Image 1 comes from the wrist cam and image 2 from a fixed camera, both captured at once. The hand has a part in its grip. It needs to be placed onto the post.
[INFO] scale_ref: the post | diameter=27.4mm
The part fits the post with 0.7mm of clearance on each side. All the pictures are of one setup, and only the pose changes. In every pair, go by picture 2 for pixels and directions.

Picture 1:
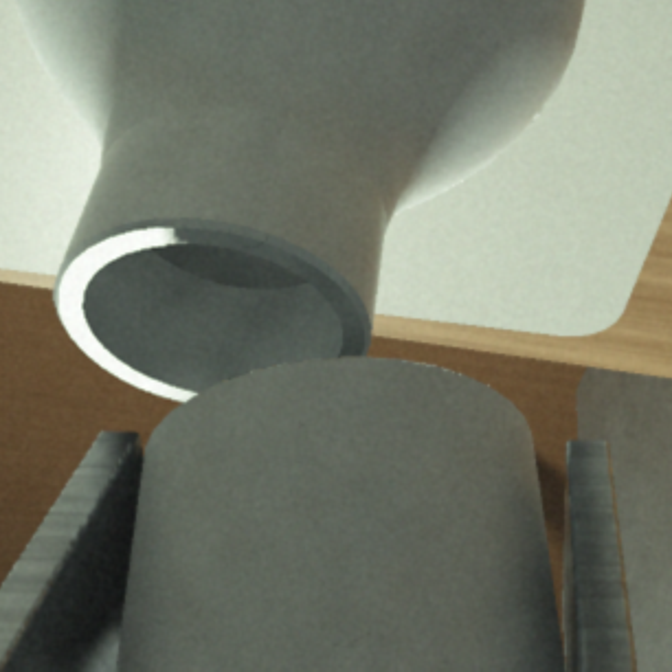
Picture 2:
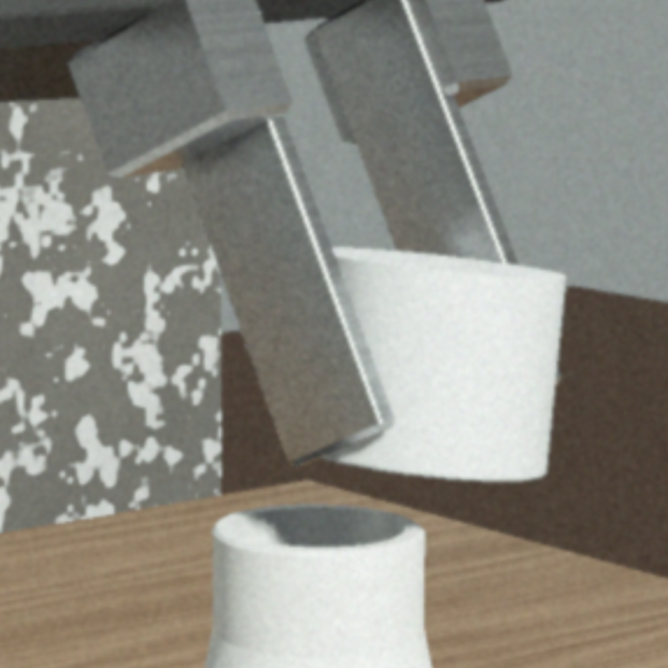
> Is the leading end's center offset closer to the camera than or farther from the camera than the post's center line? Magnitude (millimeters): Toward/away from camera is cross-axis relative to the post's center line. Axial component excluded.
4.5 mm farther

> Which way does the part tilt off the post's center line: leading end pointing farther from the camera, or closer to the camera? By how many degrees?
5 degrees closer

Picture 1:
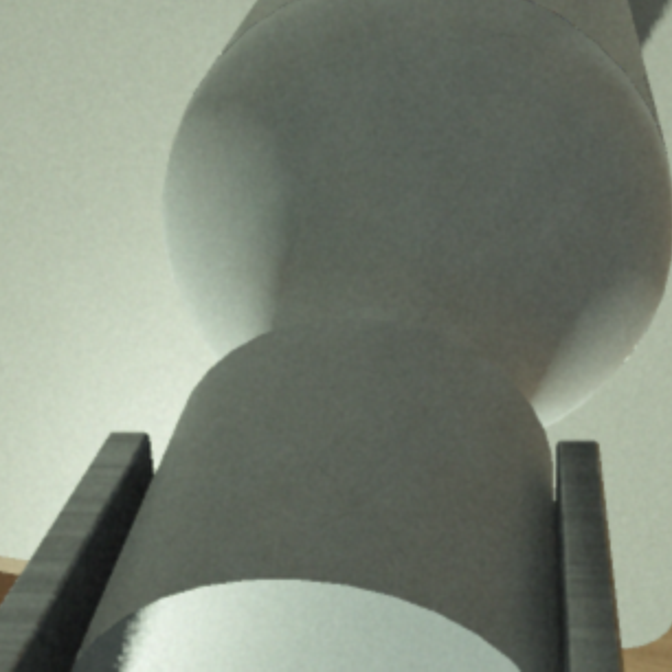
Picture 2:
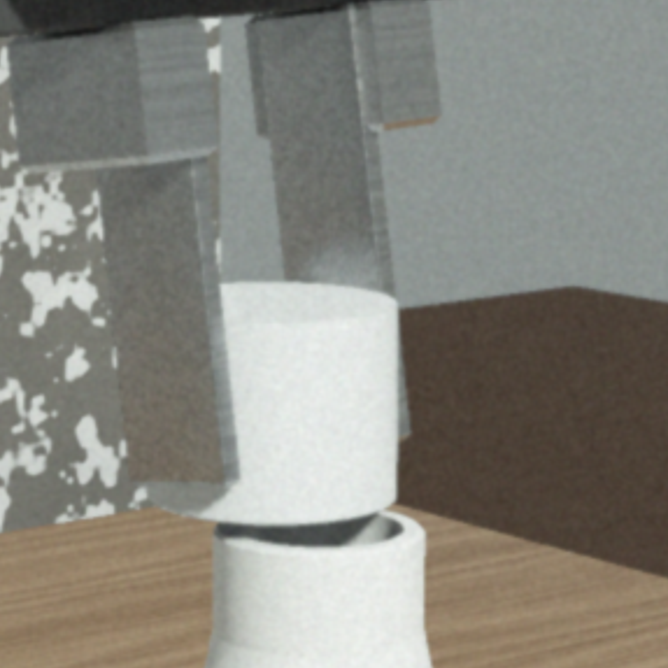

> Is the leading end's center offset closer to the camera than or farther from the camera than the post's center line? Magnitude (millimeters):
5.3 mm farther

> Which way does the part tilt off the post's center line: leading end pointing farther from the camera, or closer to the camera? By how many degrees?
0 degrees

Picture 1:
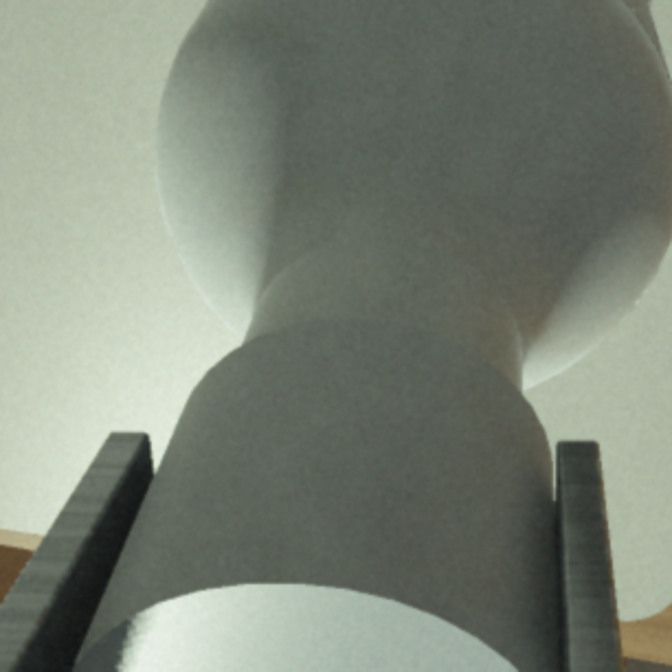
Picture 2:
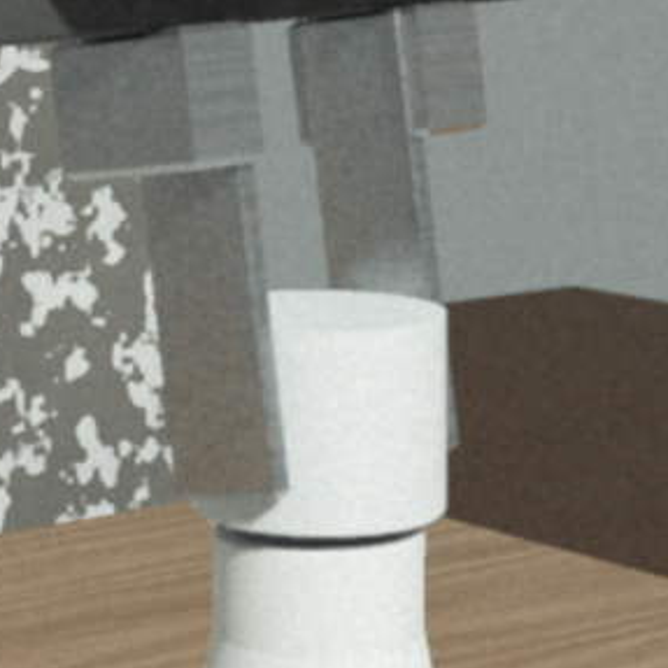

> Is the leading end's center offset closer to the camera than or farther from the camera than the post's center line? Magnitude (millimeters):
0.0 mm

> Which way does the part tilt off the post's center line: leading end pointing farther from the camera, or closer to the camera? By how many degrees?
0 degrees

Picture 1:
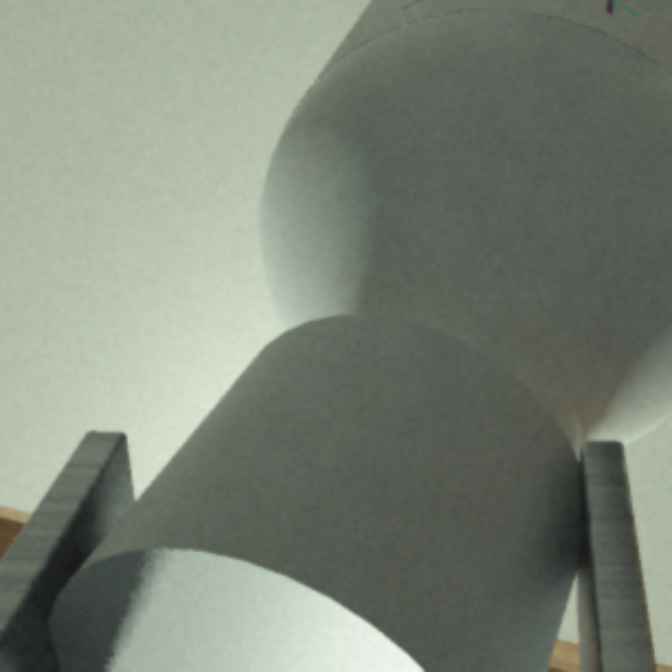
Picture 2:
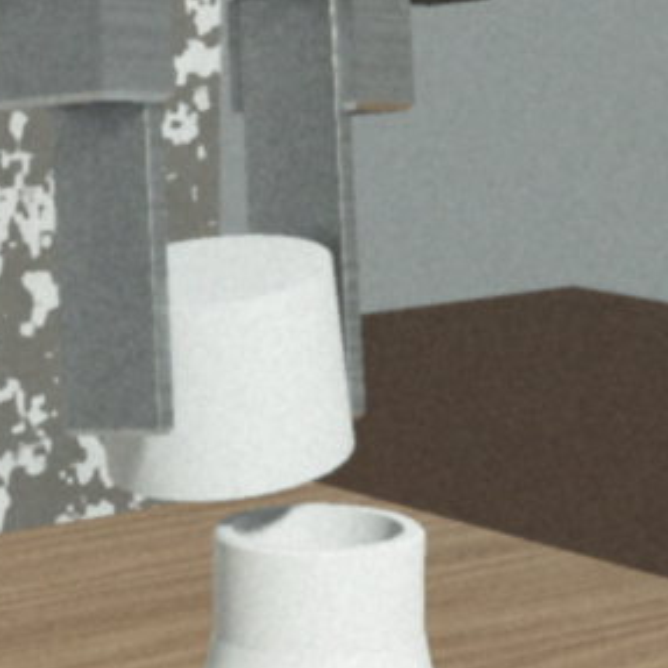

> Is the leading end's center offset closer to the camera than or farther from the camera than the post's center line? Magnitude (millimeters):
7.9 mm farther

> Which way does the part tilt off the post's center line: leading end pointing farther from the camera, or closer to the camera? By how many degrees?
7 degrees farther

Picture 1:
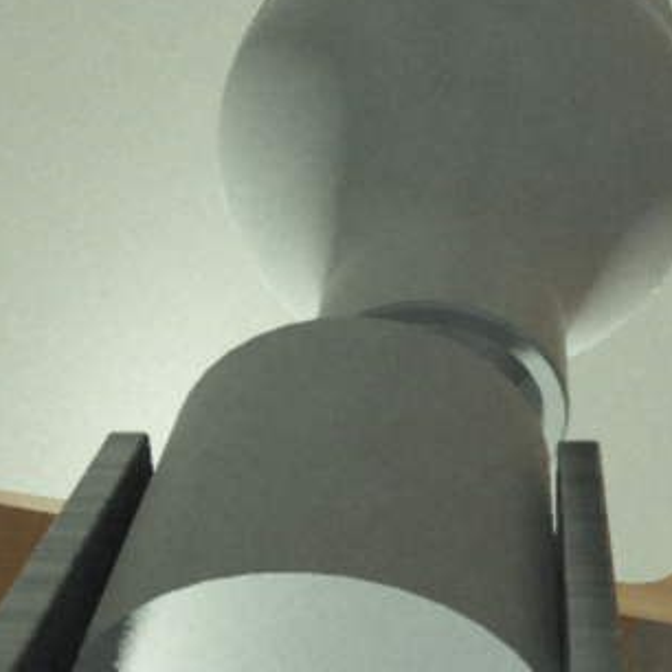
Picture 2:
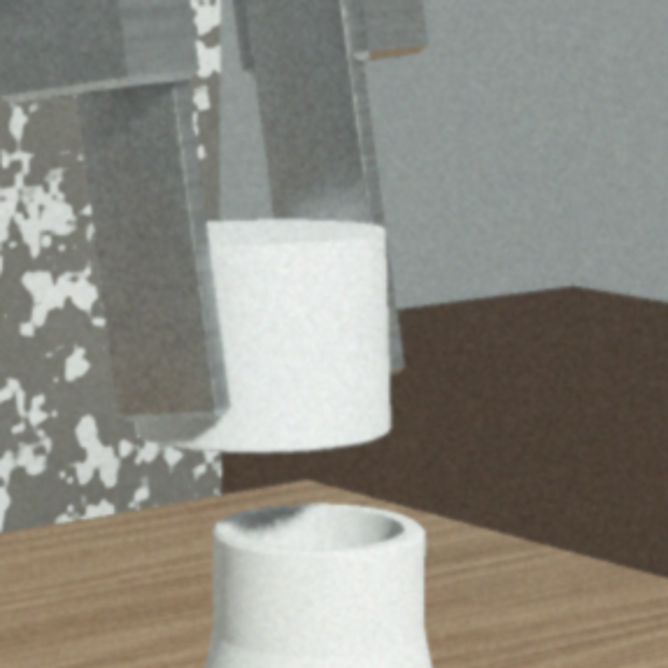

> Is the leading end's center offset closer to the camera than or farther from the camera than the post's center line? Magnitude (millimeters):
0.7 mm closer

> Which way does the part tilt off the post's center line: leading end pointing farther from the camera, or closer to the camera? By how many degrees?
2 degrees closer

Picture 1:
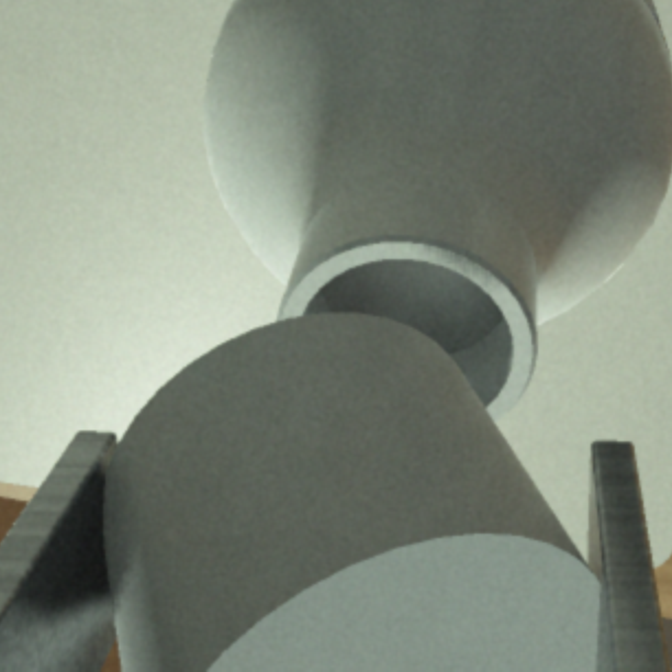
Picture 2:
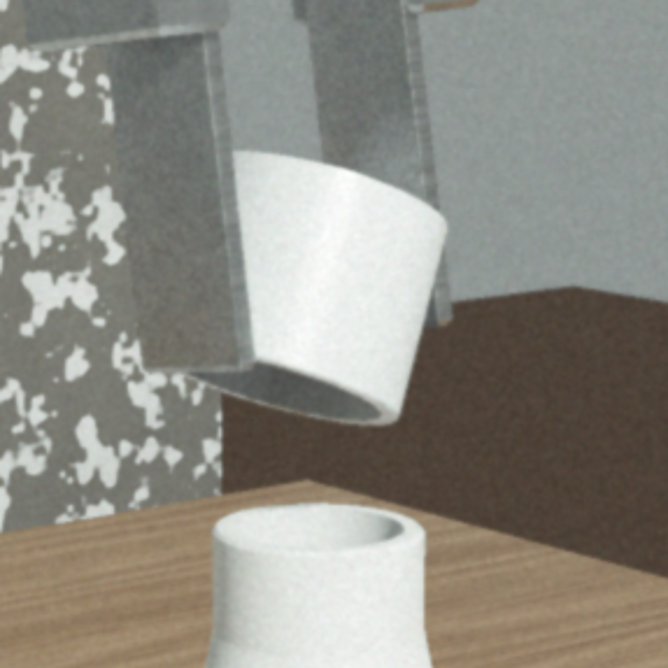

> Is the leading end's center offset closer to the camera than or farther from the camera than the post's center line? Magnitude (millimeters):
4.5 mm closer

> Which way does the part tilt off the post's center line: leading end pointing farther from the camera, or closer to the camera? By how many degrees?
21 degrees closer
